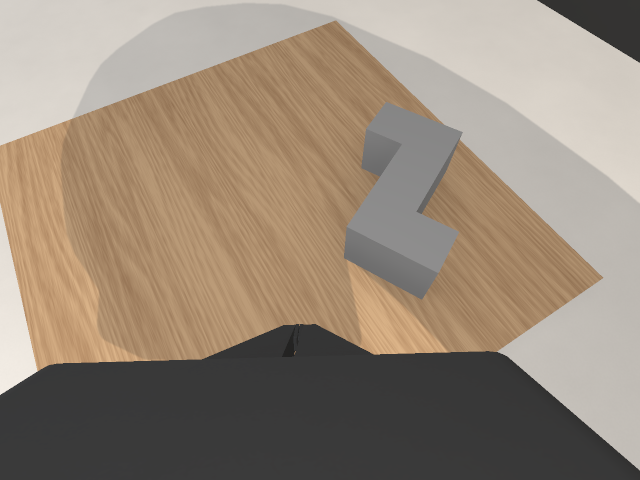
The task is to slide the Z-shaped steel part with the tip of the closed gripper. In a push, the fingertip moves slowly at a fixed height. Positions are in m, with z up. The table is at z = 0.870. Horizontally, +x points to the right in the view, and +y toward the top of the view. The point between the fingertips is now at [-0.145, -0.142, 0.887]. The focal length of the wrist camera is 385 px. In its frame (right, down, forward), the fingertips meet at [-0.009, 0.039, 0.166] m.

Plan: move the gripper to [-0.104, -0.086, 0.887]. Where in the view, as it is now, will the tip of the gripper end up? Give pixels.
[384, 219]

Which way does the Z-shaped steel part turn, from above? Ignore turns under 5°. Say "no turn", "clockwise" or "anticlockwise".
no turn

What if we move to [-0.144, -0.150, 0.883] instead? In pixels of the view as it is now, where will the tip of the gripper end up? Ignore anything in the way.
[304, 350]
